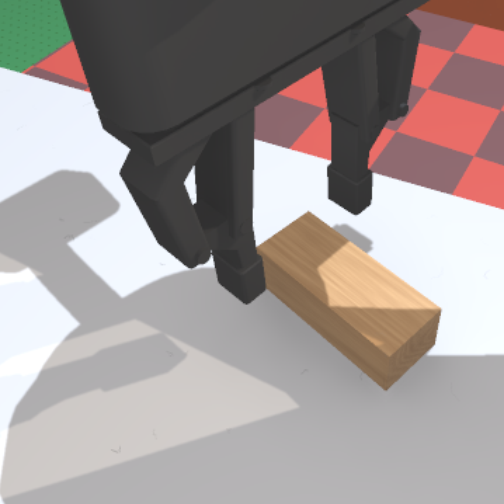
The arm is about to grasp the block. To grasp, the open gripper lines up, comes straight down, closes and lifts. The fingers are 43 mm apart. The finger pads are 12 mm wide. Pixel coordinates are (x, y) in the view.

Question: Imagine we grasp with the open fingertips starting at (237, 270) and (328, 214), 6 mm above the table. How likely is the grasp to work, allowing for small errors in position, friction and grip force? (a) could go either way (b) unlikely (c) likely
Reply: a
